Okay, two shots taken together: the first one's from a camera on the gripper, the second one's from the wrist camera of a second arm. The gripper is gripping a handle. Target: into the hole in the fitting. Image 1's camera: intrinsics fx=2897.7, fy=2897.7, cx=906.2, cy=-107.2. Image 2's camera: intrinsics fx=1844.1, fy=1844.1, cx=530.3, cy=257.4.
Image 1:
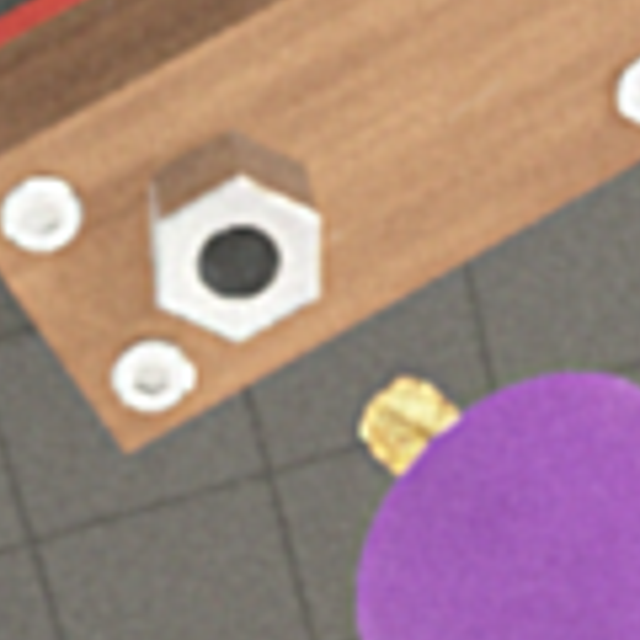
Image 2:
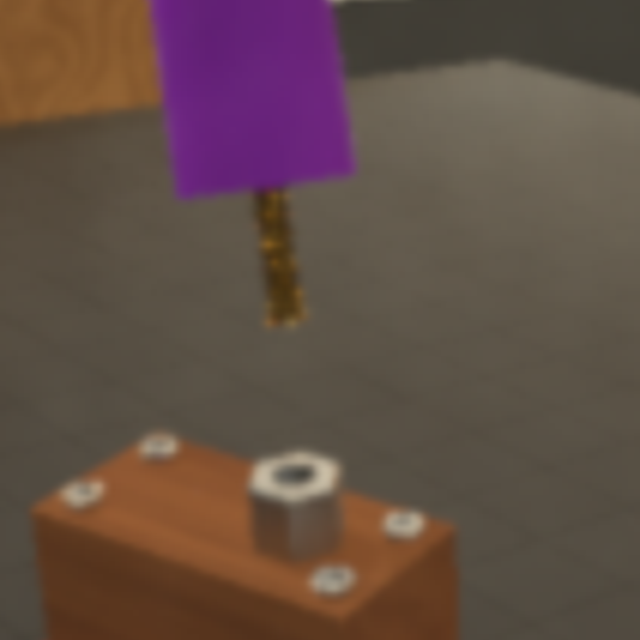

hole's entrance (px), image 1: (238, 263)
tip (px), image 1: (399, 415)
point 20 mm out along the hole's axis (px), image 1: (258, 378)
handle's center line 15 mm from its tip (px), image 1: (497, 512)
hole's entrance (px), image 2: (294, 474)
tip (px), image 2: (287, 322)
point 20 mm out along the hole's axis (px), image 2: (286, 347)
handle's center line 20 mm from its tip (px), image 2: (267, 184)
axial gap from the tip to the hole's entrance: 18.9 mm
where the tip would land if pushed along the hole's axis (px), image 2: (295, 438)
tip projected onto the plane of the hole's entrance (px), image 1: (370, 305)
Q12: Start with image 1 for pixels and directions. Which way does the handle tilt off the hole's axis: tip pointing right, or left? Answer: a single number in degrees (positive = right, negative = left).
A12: -19
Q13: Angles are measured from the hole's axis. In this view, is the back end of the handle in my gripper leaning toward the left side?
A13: No
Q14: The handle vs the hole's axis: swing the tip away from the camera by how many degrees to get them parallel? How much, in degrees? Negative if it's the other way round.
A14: 7
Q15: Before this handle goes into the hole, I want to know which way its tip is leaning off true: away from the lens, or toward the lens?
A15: Toward the lens
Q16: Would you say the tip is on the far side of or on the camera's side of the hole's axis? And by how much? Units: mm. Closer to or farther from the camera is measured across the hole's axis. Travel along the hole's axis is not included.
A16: 6.2 mm to the far side
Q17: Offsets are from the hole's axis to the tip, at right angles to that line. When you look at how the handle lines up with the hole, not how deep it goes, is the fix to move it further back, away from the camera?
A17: No
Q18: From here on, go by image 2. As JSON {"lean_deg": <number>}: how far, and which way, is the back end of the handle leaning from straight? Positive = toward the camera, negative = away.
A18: {"lean_deg": -19}
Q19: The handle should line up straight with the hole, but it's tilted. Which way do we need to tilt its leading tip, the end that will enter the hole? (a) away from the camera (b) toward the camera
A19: a
